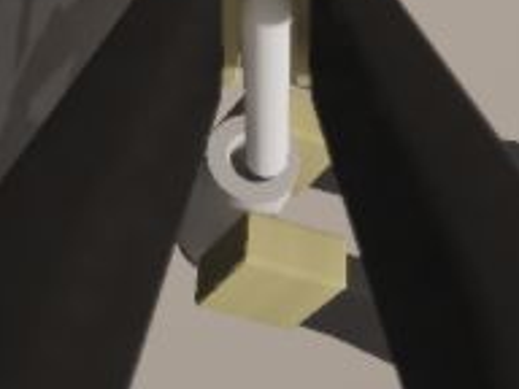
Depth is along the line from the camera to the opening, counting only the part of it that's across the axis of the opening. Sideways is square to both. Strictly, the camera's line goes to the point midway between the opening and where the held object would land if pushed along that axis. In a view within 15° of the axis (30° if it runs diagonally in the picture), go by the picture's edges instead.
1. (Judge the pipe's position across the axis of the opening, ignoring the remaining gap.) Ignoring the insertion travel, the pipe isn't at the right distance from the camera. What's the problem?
It's too close to the camera.
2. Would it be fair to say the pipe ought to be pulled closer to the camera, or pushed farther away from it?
pushed
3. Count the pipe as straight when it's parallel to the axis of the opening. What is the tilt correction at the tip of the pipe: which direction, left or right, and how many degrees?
Left, 15°
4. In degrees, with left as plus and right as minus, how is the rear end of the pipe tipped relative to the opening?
+15°
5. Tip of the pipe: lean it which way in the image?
Left
